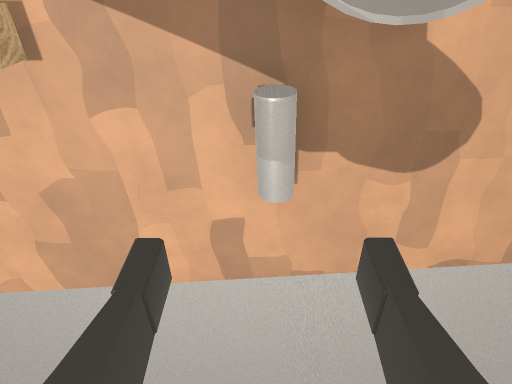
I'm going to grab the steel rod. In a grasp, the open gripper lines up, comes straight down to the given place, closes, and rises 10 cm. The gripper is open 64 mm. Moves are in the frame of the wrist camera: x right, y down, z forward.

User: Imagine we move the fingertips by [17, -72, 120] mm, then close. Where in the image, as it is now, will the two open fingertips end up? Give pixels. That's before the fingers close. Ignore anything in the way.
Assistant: [238, 120] and [331, 120]

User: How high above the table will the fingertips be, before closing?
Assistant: 9 mm

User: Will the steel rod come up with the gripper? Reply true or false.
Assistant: true
